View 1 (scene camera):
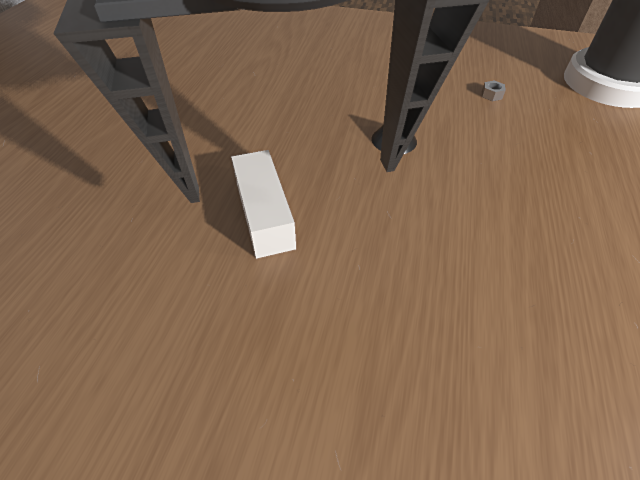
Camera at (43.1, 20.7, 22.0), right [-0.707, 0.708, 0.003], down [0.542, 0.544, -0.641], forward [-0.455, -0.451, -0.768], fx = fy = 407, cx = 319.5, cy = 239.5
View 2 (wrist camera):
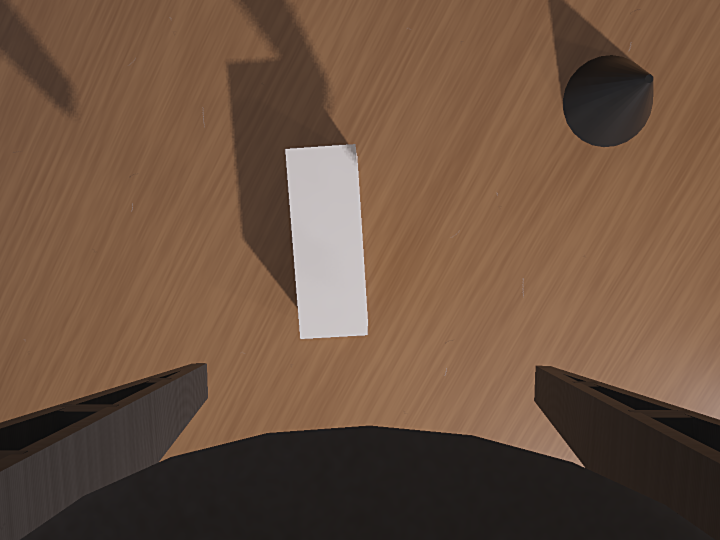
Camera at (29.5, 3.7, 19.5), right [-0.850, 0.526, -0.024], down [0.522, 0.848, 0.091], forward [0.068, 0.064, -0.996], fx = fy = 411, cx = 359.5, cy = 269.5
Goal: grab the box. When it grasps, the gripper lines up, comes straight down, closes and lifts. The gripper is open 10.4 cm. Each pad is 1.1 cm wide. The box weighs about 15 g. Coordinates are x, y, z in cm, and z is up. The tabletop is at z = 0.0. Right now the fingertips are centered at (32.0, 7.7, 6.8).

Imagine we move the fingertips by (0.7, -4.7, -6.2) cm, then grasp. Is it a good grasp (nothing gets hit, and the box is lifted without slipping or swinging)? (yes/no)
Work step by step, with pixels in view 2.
Open fingertips: (190, 256) and (415, 256)
Their height above the table: 0.6 cm
Way in: clear.
The fingers overlap it by 2.1 cm from their tips.
Width at the pads: 2.8 cm
Once gripped, the pads press on it head-on.
Weight: about 15 g
Center of mass: (330, 242), 0.7 cm horizontally from the middle of where it's gripped
The pads can hold that.
Answer: yes
